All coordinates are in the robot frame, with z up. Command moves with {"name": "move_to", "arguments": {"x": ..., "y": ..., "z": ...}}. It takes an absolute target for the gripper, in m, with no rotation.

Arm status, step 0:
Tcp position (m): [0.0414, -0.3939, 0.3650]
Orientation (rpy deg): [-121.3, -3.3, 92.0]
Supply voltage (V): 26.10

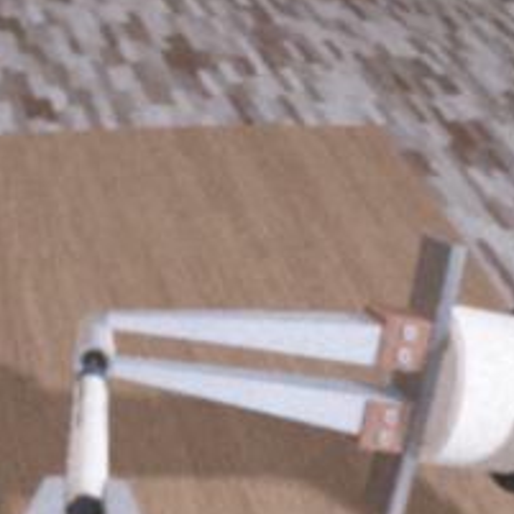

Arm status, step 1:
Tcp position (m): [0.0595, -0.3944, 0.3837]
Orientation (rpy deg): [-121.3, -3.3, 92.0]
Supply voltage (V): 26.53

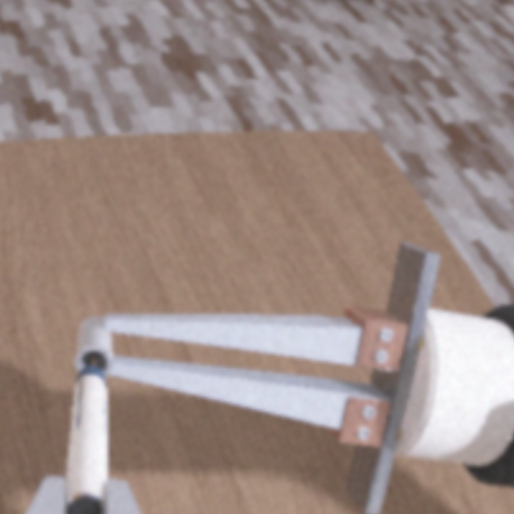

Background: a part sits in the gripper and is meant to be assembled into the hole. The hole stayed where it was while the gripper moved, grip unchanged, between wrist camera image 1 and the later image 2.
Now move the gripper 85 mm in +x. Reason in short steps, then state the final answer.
Now at [0.0595, -0.3944, 0.3837]
Move by [0.0850, 0.0000, 0.0000]
x: 0.0595 + 0.0850 = 0.1445
y: -0.3944 + 0.0000 = -0.3944
z: 0.3837 + 0.0000 = 0.3837
Answer: {"name": "move_to", "arguments": {"x": 0.1445, "y": -0.3944, "z": 0.3837}}
